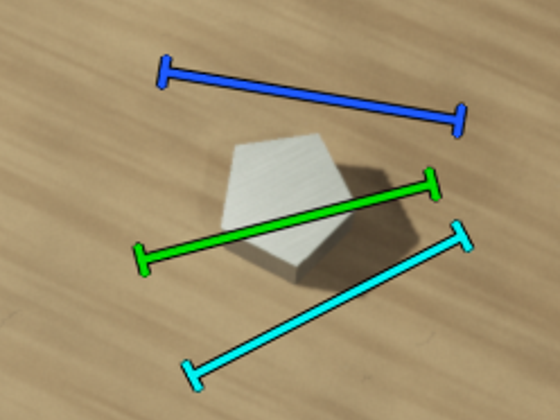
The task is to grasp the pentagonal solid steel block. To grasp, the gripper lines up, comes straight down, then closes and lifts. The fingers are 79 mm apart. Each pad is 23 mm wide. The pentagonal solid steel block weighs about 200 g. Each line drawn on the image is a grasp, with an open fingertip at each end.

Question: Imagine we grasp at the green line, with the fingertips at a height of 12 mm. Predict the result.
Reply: It's held firmly, and lifts cleanly.
